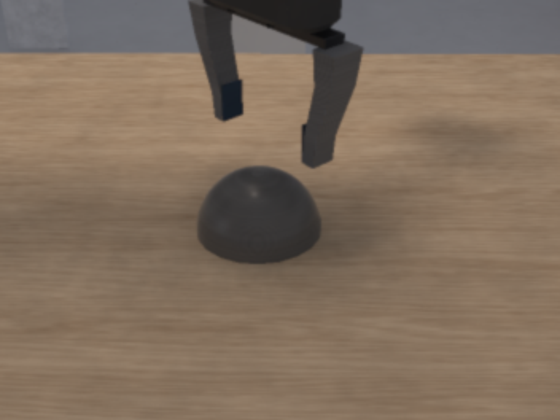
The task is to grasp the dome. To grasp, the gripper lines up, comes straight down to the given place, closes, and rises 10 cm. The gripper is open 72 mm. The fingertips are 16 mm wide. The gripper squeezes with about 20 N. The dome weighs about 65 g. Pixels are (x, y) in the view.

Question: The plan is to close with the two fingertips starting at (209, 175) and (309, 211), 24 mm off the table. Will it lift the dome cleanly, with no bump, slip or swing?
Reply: No
